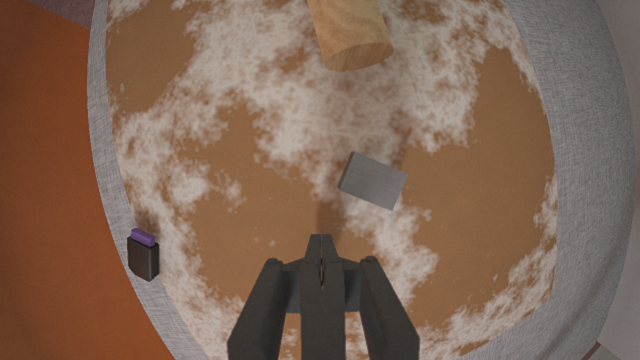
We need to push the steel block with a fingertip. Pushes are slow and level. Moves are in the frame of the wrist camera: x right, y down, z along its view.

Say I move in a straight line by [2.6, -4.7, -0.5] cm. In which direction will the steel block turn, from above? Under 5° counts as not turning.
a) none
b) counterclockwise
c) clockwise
c

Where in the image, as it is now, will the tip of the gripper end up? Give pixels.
[368, 171]

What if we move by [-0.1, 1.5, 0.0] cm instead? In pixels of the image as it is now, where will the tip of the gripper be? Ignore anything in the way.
[319, 275]

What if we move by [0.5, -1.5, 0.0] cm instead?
[330, 226]

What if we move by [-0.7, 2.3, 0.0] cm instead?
[309, 285]

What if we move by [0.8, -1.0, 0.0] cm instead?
[334, 234]

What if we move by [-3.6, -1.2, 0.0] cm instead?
[260, 230]

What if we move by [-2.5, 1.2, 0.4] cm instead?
[281, 266]

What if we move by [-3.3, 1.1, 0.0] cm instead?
[267, 266]

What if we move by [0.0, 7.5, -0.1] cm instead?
[321, 350]
